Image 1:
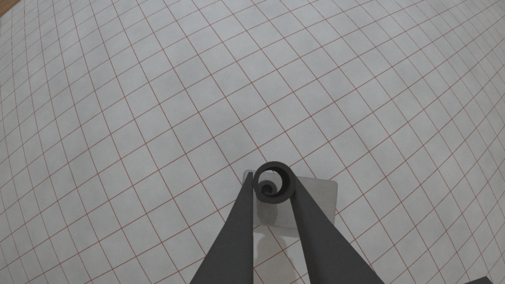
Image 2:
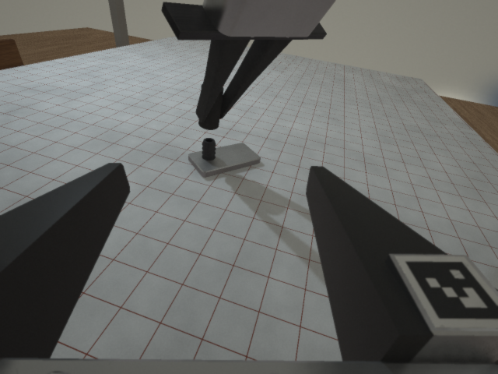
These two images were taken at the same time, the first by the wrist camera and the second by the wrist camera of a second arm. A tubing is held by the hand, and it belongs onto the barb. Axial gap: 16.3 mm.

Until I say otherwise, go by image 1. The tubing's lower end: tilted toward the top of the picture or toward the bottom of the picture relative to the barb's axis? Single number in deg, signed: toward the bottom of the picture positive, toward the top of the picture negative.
-7.4

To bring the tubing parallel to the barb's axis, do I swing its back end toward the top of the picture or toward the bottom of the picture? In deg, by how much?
up, 7.4°

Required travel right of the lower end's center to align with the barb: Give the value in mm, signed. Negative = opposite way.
-0.9

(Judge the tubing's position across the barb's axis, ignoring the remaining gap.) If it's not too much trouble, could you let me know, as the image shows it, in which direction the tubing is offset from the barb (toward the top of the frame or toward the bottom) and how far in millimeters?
Toward the top of the frame, 2.8 mm

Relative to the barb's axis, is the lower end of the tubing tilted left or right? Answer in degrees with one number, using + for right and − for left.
+0.4

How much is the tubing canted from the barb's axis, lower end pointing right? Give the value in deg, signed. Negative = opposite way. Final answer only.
+0.4
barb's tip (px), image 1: (266, 189)
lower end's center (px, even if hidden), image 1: (269, 182)
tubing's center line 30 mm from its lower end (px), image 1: (273, 182)
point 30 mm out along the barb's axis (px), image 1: (269, 184)
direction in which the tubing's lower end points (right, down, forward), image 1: [0.01, 0.15, 0.99]
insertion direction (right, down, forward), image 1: [0.00, 0.27, 0.96]
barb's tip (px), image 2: (209, 140)
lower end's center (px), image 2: (208, 124)
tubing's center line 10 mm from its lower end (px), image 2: (209, 115)
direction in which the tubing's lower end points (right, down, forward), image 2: [-0.20, 0.72, 0.67]
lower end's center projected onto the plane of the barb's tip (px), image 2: (208, 139)
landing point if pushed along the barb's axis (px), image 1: (268, 185)

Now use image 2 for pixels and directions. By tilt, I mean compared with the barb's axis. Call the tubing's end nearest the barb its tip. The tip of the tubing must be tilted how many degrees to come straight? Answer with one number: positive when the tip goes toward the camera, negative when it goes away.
+6.2°
